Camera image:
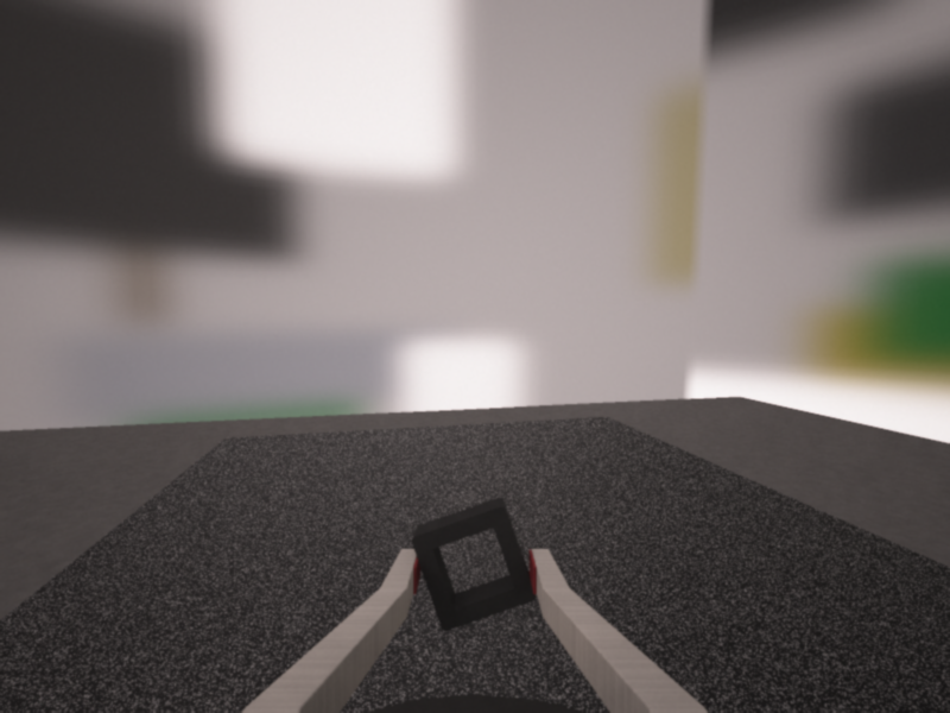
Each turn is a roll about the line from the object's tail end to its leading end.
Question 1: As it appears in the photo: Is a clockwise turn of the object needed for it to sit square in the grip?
yes
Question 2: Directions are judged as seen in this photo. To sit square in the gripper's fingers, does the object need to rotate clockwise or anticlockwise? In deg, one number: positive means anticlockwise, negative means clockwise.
-19.2
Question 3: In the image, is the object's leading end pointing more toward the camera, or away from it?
away
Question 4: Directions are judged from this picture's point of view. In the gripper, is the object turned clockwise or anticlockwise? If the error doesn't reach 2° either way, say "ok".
anticlockwise
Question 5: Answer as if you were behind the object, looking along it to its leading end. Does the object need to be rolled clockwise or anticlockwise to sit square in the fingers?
clockwise
